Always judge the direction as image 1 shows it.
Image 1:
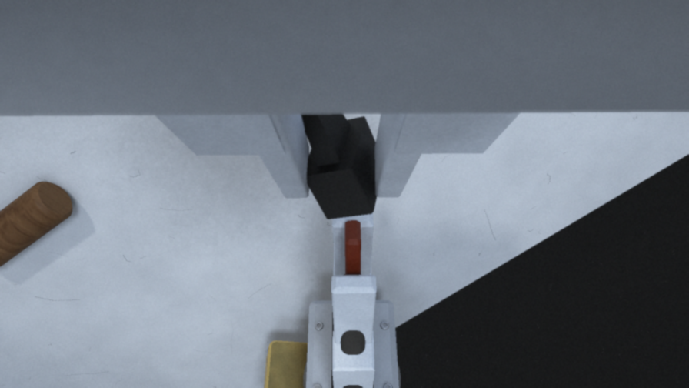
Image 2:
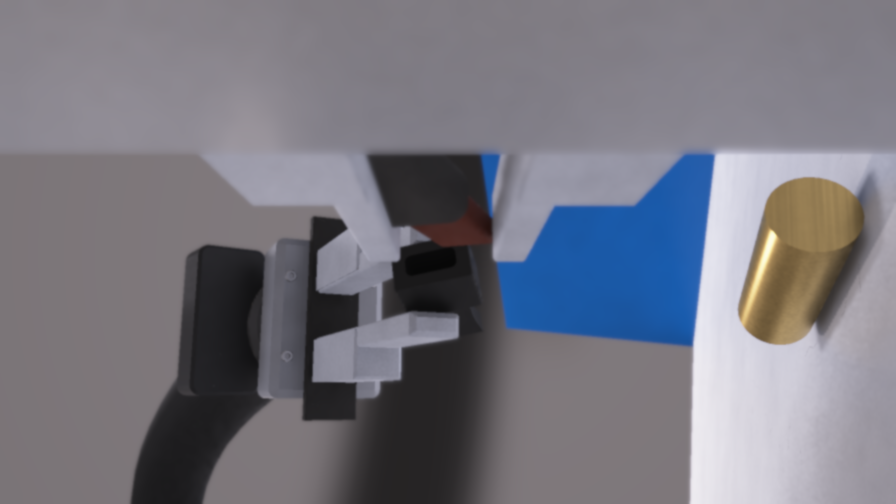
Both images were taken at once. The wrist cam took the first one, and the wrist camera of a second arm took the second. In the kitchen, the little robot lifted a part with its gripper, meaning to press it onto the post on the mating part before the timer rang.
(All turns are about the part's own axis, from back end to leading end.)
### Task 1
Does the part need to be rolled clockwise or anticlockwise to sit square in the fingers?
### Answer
anticlockwise
